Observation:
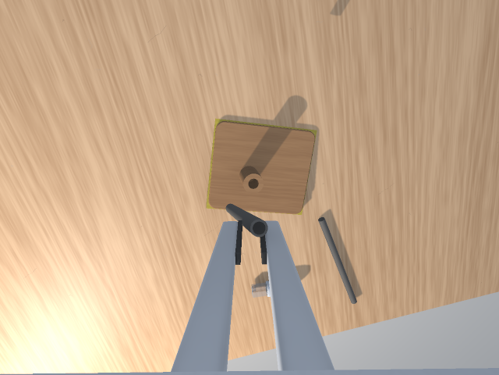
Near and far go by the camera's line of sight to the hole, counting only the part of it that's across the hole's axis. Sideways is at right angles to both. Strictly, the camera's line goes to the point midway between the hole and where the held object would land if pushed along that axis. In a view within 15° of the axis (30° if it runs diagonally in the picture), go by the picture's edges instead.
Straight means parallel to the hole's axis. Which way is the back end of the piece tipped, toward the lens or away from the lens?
Toward the lens
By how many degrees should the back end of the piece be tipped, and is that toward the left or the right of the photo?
6°, toward the left.
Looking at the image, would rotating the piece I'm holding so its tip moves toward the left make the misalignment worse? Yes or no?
Yes
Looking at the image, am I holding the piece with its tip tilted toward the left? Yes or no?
Yes
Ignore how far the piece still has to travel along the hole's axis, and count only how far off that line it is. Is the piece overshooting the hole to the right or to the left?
left
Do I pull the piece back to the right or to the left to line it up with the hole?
right
